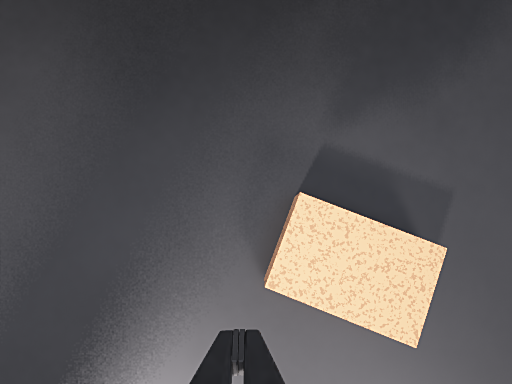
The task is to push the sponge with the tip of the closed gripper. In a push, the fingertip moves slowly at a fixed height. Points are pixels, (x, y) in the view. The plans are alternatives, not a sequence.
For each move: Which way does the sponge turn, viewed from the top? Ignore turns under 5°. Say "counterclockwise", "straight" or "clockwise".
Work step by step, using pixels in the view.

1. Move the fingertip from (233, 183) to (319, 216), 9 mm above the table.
Center of mass: (349, 264)
Looking along the push, its line passes 24 mm left of the center of mass.
Pushing on the left turns it clockwise.
Answer: clockwise

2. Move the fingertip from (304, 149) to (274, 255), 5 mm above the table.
Center of mass: (349, 264)
Looking along the push, its line passes 49 mm right of the center of mass.
Pushing on the right turns it counterclockwise.
Answer: counterclockwise

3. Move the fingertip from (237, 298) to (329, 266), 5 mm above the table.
Center of mass: (349, 264)
Looking along the push, its line passes 2 mm left of the center of mass.
The fingertip meets that side 50° from head-on, so it slides along it, and the force ends up left of the center of mass.
That turns it clockwise.
Answer: clockwise

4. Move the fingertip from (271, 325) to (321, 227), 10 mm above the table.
Center of mass: (349, 264)
Looking along the push, its line passes 27 mm left of the center of mass.
Pushing on the left turns it clockwise.
Answer: clockwise

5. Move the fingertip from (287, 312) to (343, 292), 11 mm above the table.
Center of mass: (349, 264)
Looking along the push, its line passes 17 mm right of the center of mass.
Pushing on the right turns it counterclockwise.
Answer: counterclockwise
